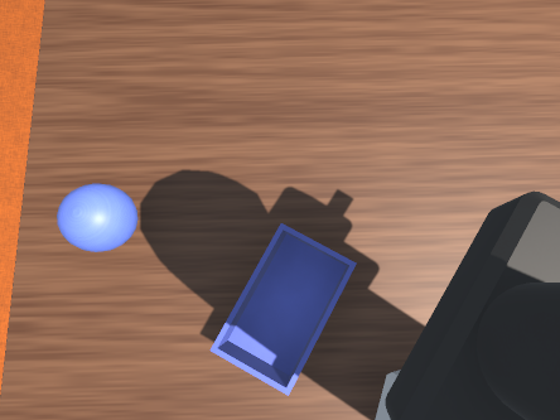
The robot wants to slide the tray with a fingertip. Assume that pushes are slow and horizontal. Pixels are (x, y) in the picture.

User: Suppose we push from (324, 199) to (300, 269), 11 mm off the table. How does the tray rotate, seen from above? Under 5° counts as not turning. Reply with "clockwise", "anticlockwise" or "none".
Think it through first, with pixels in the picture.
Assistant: In the picture, it goes mostly down.
The center of mass is at (287, 303).
The push's line passes through the center of mass.
Pushing down, through the center of mass, slides it with almost no turn.
Answer: none
